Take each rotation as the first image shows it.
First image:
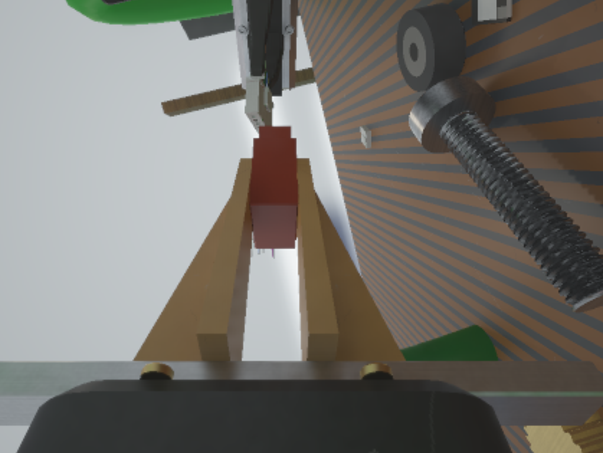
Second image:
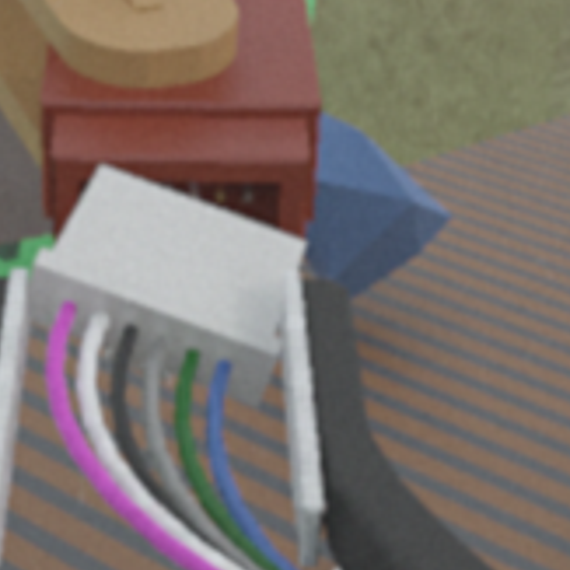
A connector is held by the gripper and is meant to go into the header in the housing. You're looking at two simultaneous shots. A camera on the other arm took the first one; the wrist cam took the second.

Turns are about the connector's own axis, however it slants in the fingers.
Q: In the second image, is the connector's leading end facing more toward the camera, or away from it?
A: Away
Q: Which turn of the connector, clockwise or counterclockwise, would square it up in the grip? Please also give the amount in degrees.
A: 14° clockwise
